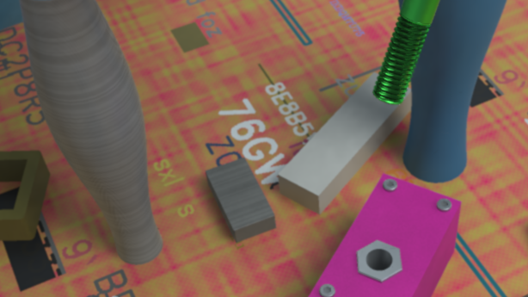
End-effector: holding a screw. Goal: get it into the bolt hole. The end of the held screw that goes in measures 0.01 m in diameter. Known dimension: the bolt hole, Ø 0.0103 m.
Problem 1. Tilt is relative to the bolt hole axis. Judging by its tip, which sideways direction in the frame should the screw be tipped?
Right
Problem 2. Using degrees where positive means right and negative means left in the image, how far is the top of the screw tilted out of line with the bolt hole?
16°
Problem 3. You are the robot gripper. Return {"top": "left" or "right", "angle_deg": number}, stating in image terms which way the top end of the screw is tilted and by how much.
{"top": "right", "angle_deg": 16}
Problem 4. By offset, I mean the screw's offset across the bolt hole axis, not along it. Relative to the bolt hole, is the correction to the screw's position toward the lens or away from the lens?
Away from the lens
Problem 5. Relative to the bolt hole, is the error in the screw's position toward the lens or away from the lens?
Toward the lens
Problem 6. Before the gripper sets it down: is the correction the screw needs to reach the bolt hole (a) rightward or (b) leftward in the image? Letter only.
b
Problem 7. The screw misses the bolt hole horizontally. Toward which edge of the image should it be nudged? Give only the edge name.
left
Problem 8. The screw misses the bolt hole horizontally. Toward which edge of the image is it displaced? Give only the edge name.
right
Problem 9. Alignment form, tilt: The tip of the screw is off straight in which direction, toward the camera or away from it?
The tip is off straight by 21° toward the camera.
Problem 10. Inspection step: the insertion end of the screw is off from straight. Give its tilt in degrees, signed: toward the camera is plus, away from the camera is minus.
21°
